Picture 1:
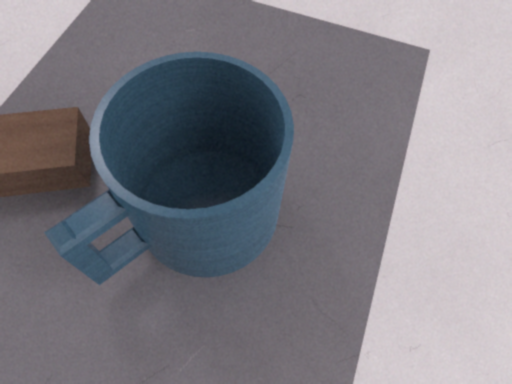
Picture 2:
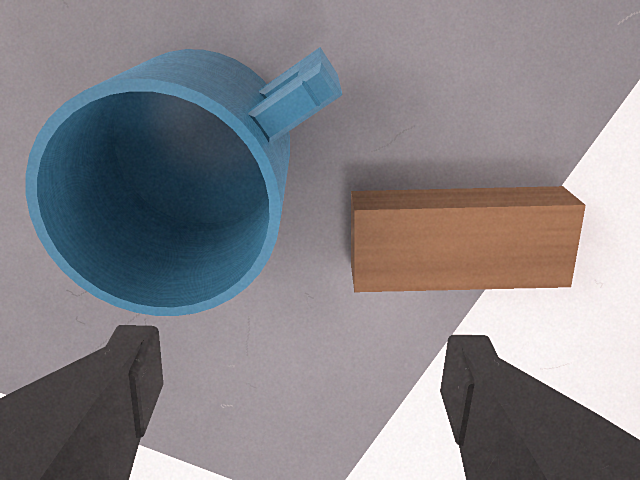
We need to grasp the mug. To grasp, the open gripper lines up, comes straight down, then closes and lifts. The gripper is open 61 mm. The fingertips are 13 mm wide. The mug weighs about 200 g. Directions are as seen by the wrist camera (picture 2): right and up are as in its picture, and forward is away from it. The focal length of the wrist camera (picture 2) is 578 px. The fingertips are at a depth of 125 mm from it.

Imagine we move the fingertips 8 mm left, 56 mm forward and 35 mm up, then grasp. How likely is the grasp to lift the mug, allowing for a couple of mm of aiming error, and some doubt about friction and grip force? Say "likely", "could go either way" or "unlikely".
could go either way

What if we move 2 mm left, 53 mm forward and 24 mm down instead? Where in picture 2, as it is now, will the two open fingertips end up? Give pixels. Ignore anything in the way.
[201, 400] and [398, 405]

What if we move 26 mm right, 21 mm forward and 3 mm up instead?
[287, 328] and [526, 335]

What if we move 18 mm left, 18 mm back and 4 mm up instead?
[40, 353] and [369, 362]

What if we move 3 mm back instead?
[157, 359] and [446, 367]
